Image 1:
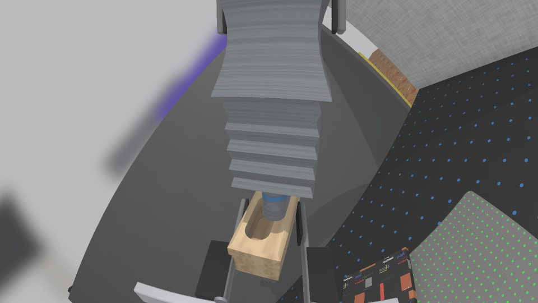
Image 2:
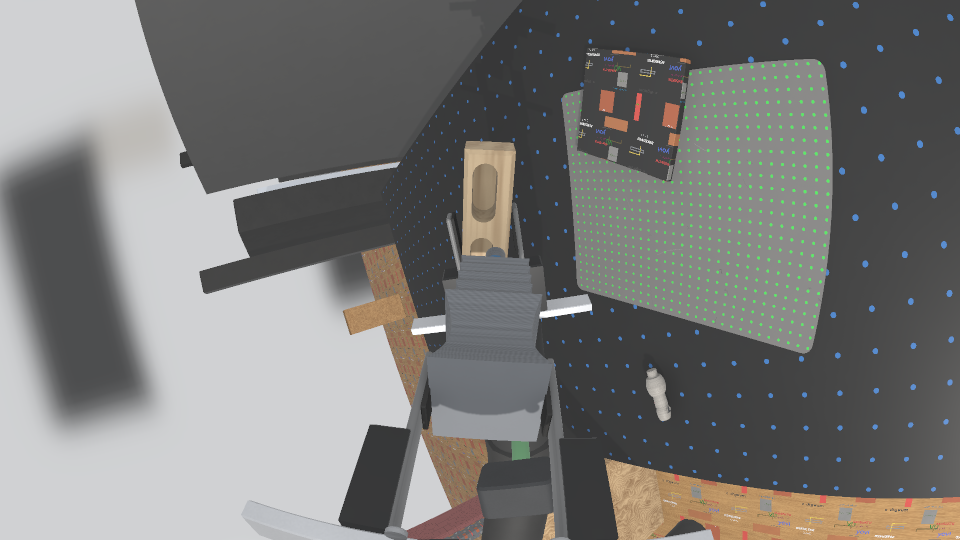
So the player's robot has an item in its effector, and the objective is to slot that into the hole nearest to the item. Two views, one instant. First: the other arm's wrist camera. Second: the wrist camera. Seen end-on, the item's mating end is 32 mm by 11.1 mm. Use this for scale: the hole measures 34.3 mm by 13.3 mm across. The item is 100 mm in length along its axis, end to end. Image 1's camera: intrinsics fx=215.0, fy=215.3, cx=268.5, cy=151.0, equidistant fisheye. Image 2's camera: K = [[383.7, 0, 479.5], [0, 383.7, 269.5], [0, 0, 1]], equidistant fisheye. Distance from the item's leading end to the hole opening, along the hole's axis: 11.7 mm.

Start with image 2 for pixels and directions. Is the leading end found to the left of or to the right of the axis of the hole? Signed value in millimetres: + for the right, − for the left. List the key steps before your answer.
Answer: Leading end at (494, 271), hole at (481, 263)
Gap along the axis ≈ 11.7 mm
Pushed straight in, it lands at (494, 261)
Its miss has a component of 13.3 px to the right
Scale that way ≈ 1.69 px/mm
Offset = 13.3 / 1.69 = 7.9 mm
So: +7.9

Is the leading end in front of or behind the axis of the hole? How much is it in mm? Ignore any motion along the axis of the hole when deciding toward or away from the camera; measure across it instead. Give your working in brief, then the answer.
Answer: Image 2: leading end at (494, 271), hole at (481, 263)
Image 1: leading end at (279, 200), hole at (263, 216)
Let g be the gap along the axis, d the offset away from image 2's camera, and s the offset to the right in image 2
s ≈ 7.9 mm
In image 2 it looks 4.2 mm out along the axis: 0.5 g + 0.86 d - 0.03 s = 4.2
In image 1 it looks 7.9 mm out along the axis: 0.68 g - 0.72 d - 0.16 s = 7.9
Solving: g = 11.7 mm, d = -1.7 mm
So: 1.7 mm in front

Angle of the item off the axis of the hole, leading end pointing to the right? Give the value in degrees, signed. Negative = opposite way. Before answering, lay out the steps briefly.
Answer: Leading end at (494, 271)
50 mm back along its center line: (491, 323)
If it were straight, that would be at (496, 328)
The difference has a component of 5.1 px to the left
At about 2.19 px/mm, that's 5.1 / 2.19 = 2.3 mm
Its tail end leans asin(2.3 / 50) = 3° that way, so its leading end points to the right
So: +3

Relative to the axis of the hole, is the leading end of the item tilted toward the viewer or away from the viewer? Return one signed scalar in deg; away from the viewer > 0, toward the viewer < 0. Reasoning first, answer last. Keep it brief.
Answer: If it were straight, the item would be seen about 31° from end-on
It's seen about 28° from end-on
Its tail end leans 31 - 28 = 3° toward the viewer, so its leading end points away from the viewer
So: +3
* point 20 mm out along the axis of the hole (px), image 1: (263, 188)
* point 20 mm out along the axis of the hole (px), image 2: (480, 282)
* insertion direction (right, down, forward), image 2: [0.01, -0.52, 0.86]
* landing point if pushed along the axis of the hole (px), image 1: (278, 216)
